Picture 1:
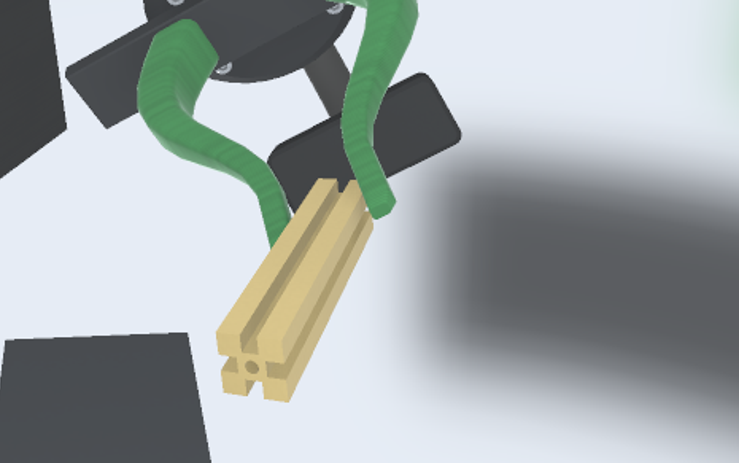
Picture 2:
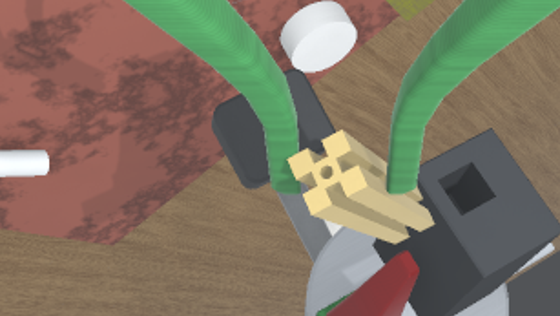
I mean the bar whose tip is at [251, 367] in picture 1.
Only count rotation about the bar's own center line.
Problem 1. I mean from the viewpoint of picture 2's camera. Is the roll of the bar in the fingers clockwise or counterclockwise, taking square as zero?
counterclockwise
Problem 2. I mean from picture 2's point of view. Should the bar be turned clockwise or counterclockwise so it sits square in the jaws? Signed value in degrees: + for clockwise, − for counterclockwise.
+24
